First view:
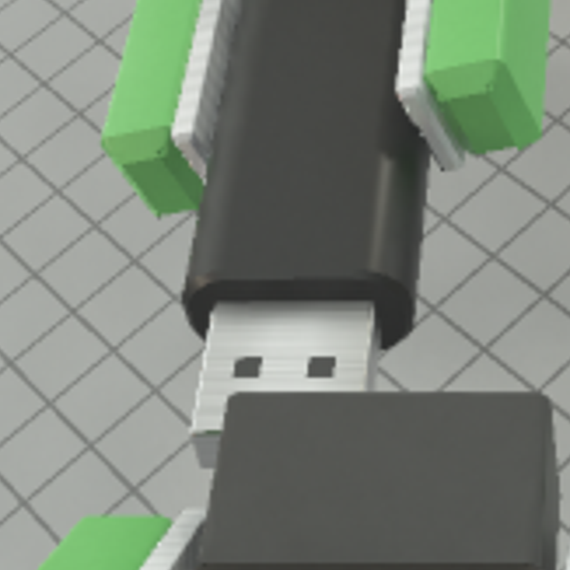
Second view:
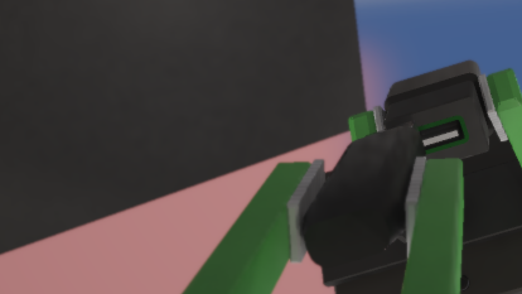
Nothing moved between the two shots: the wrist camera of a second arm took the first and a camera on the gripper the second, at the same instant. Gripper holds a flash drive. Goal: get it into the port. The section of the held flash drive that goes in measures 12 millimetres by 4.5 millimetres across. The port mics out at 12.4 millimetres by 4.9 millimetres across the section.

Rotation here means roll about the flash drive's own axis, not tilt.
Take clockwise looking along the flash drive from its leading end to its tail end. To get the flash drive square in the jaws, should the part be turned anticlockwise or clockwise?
Anticlockwise

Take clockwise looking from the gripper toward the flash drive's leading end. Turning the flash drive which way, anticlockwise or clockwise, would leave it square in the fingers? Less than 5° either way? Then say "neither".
Clockwise
